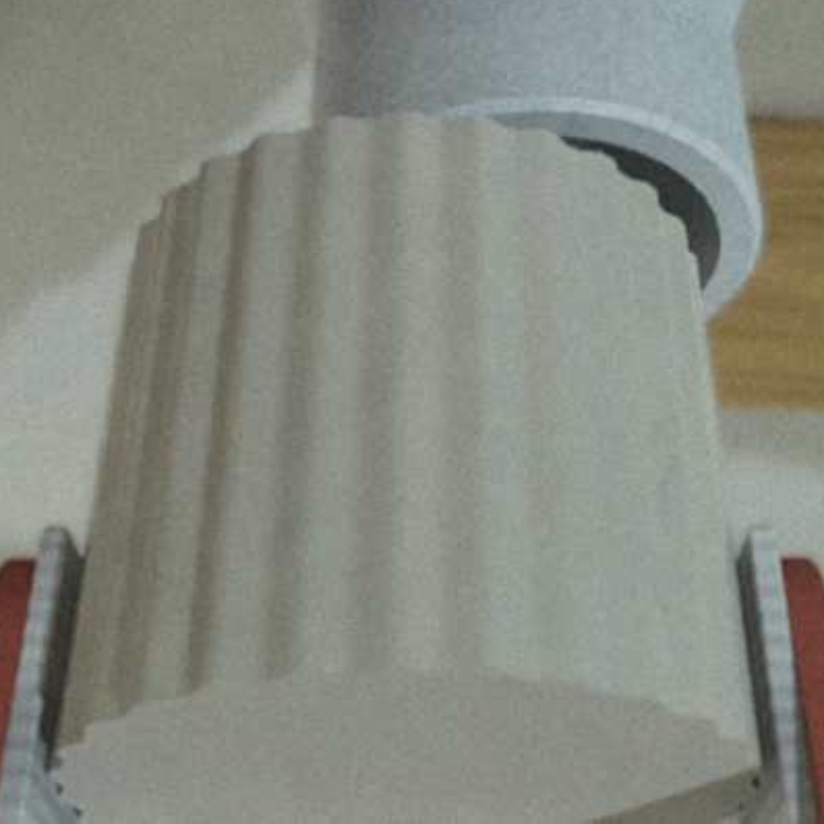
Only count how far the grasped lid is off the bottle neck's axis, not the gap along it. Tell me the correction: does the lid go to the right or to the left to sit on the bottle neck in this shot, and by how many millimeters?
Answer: To the right, 7.8 millimeters
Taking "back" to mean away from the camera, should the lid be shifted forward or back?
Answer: back
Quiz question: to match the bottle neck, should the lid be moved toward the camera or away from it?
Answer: Away from it
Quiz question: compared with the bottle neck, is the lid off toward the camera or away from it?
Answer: Toward it
